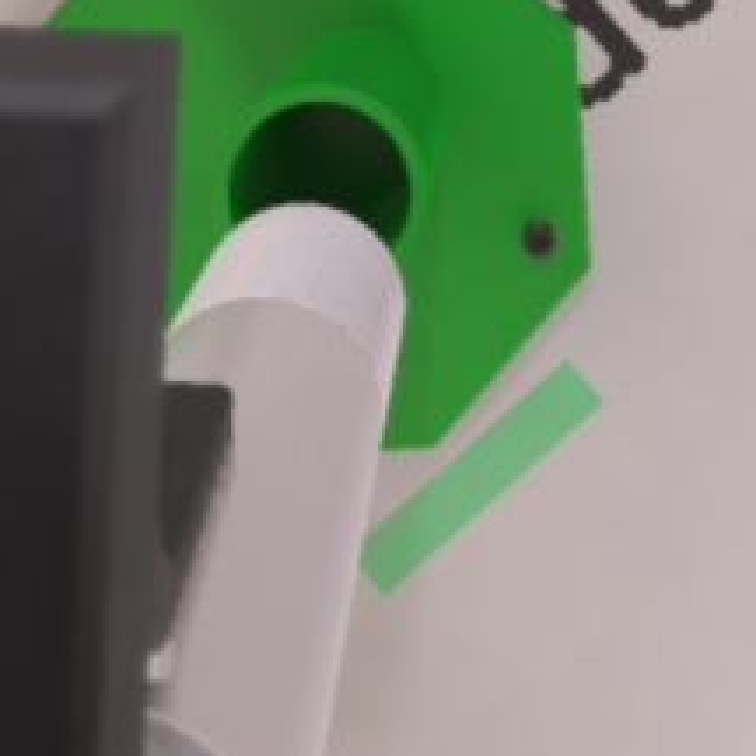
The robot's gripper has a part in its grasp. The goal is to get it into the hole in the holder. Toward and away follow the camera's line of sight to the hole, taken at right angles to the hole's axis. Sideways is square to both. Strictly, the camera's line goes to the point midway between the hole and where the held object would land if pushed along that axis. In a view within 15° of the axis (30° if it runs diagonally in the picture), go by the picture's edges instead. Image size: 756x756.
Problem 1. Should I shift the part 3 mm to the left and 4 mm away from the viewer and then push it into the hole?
No. That move goes the wrong way. Tilt the part's rear end 2 degrees toward the viewer, pivoting on its tip. Shift the part 3 mm to the left and 4 mm toward the viewer. Then push it straight in.
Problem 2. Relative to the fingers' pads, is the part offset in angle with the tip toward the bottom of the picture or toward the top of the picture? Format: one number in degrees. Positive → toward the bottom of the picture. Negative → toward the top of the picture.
0
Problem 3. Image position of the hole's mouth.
[319, 193]
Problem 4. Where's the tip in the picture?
[302, 303]
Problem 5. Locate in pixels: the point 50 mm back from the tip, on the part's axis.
[163, 677]
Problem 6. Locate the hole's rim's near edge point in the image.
[358, 109]
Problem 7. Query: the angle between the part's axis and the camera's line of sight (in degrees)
23 degrees
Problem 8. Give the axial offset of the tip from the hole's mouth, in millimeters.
17 mm
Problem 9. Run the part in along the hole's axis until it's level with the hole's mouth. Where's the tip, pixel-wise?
[328, 243]
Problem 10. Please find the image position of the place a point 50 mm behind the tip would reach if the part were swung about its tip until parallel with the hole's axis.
[158, 635]
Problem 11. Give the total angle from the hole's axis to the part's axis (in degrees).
3 degrees
